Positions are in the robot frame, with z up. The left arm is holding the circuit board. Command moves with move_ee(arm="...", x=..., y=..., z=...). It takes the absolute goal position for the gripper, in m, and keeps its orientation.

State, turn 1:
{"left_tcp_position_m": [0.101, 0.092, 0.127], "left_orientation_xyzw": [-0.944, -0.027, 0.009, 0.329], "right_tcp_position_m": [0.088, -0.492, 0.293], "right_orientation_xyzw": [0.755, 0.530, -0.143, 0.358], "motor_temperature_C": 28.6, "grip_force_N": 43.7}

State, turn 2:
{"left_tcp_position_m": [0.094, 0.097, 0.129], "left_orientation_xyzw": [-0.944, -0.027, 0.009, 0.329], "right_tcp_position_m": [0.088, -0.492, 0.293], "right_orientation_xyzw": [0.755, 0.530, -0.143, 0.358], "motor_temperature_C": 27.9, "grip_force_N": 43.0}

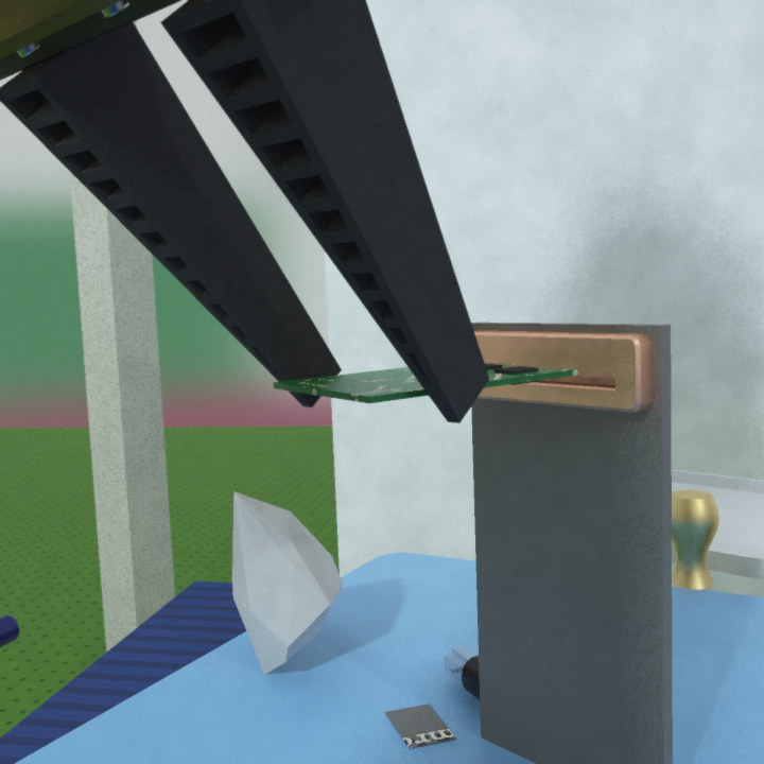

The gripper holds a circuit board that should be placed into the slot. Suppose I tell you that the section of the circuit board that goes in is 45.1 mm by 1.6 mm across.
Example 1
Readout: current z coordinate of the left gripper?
0.129
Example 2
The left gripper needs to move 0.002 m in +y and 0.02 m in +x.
move_ee(arm="left", x=0.114, y=0.099, z=0.129)
